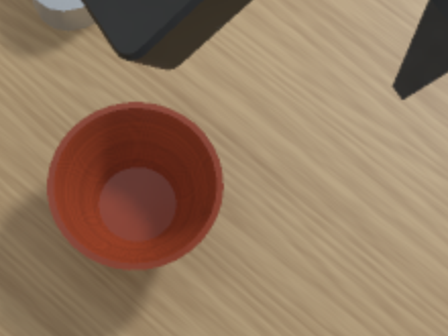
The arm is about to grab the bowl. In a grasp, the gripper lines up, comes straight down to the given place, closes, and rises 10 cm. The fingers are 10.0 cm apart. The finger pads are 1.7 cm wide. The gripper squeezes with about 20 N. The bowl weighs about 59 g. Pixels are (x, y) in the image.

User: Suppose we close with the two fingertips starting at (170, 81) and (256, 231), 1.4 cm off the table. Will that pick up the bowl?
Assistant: No
